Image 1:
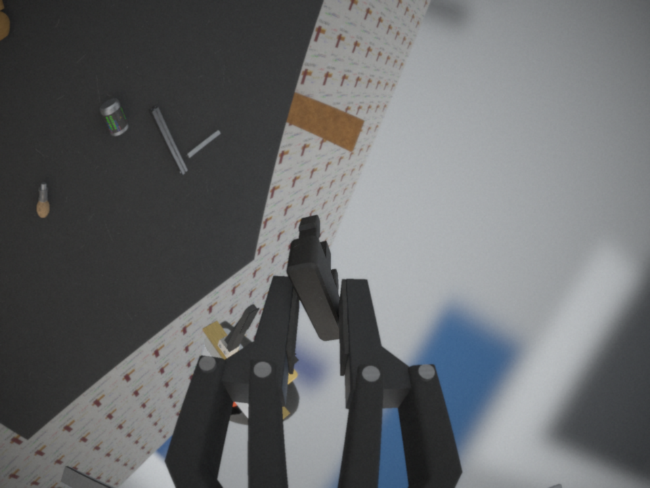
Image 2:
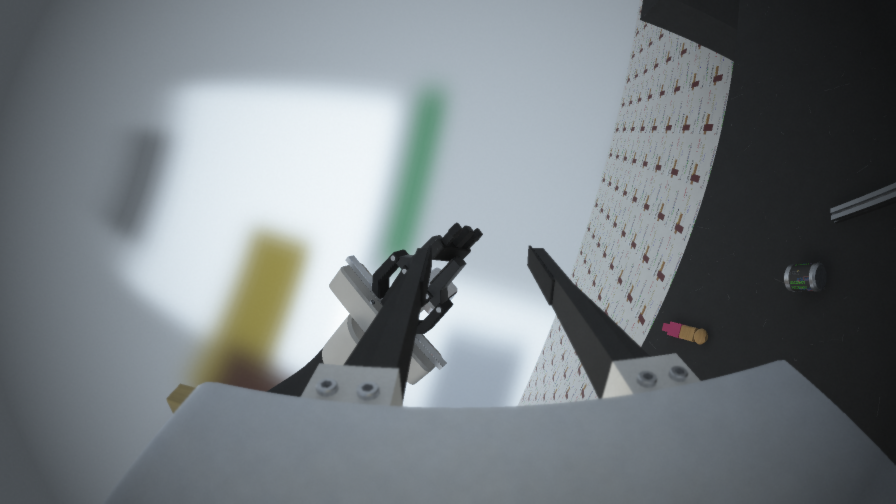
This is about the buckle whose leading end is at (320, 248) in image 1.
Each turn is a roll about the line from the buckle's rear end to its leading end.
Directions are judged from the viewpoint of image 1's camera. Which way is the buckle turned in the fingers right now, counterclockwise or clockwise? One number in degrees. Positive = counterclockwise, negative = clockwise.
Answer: 18
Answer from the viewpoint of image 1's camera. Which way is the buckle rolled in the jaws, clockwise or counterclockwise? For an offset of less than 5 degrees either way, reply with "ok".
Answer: counterclockwise
